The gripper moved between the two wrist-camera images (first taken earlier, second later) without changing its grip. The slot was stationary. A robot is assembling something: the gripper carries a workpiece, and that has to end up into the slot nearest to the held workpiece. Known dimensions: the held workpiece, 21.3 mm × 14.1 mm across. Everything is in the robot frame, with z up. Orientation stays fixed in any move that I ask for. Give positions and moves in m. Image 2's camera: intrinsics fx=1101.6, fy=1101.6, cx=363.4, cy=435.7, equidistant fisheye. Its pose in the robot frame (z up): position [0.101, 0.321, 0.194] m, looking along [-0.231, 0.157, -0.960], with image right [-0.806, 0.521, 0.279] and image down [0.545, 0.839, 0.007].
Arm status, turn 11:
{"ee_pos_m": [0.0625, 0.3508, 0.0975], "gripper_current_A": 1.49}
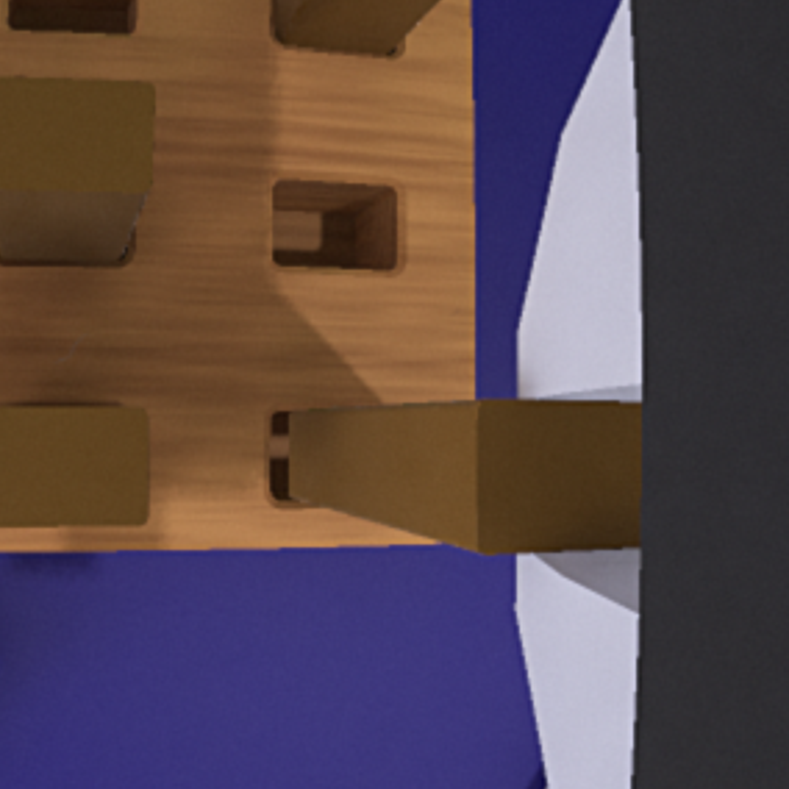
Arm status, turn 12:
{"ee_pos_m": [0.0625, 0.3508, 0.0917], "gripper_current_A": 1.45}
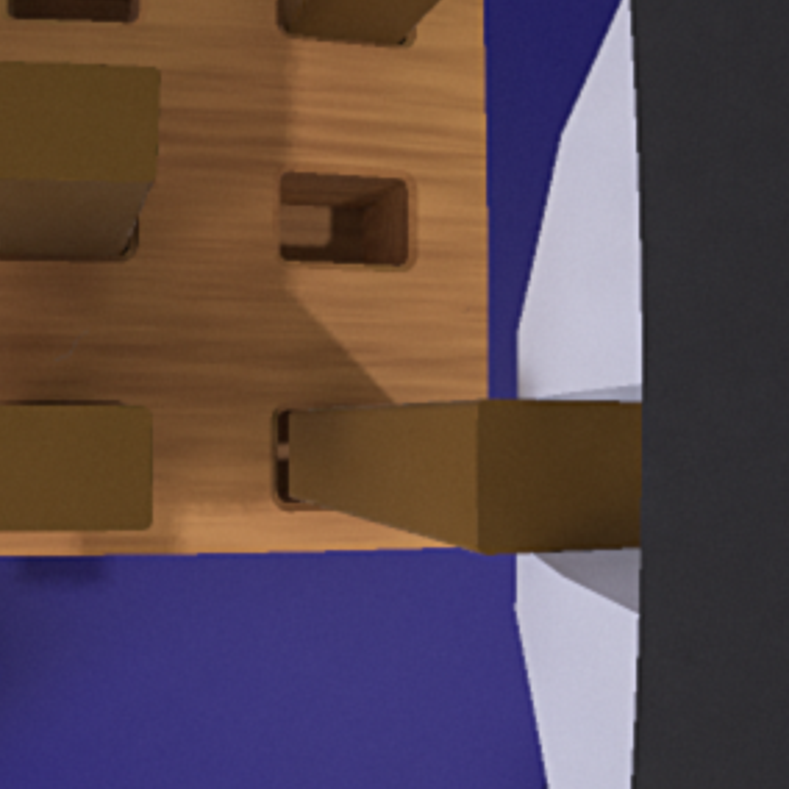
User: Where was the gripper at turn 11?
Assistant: [0.0625, 0.3508, 0.0975]

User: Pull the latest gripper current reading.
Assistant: 1.45 A

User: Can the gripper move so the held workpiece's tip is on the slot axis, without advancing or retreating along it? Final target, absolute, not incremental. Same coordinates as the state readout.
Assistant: [0.0628, 0.3512, 0.0917]
